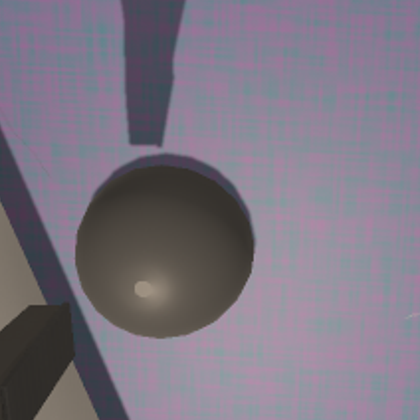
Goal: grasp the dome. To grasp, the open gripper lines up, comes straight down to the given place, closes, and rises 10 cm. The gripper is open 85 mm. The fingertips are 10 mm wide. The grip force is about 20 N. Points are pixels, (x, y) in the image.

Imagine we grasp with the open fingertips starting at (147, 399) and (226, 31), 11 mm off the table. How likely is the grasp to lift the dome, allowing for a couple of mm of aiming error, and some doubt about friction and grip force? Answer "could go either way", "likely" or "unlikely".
could go either way
